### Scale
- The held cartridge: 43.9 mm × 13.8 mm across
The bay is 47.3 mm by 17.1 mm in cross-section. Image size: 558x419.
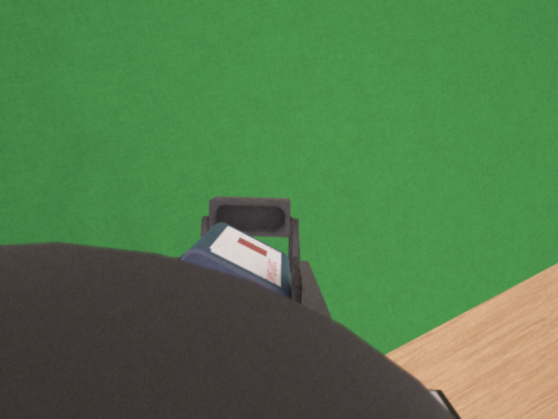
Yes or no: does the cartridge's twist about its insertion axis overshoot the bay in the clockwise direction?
Yes
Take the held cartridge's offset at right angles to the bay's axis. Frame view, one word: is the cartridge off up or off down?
down
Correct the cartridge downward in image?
No
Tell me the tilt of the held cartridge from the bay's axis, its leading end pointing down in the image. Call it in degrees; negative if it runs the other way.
0
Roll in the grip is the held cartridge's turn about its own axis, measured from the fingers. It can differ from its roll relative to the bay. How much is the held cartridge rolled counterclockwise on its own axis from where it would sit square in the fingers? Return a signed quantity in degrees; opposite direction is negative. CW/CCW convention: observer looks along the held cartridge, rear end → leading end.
-26
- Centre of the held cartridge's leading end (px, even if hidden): [249, 249]
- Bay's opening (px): [249, 219]
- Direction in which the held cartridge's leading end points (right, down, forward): [0.01, -0.12, 0.99]
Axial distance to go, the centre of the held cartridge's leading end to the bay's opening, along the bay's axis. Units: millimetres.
Can't tell exactly when looking along the axis: about 48 to 74 mm. A look from the side would settle it.
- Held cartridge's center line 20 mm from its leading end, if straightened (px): [245, 258]
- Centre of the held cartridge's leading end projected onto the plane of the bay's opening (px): [255, 231]
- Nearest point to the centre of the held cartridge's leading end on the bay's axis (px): [241, 233]
